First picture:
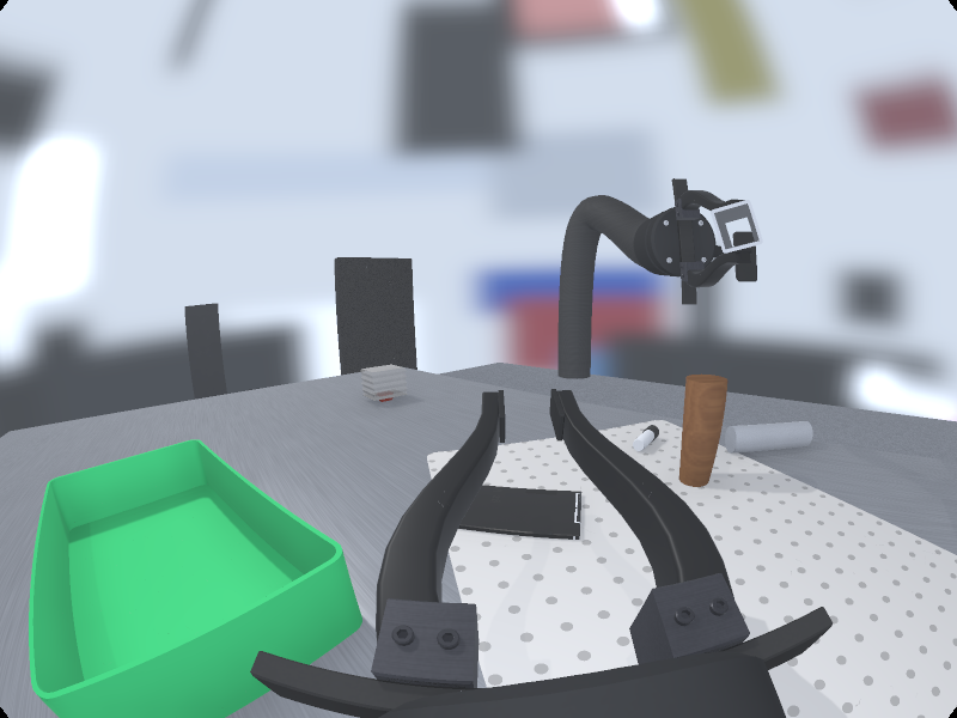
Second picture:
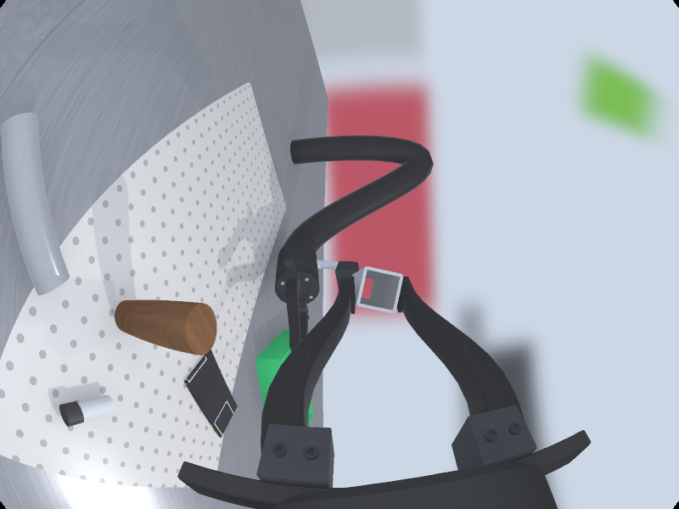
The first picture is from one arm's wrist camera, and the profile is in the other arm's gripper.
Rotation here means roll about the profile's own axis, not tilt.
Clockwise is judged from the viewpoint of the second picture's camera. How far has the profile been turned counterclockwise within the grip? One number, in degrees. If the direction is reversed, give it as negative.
-13.3

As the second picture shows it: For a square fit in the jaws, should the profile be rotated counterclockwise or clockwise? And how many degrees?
Counterclockwise, 13.3°

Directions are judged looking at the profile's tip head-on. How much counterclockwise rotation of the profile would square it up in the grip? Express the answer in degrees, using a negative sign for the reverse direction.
-13.3

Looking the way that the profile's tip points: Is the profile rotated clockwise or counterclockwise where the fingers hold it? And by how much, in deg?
Clockwise, 13.3°
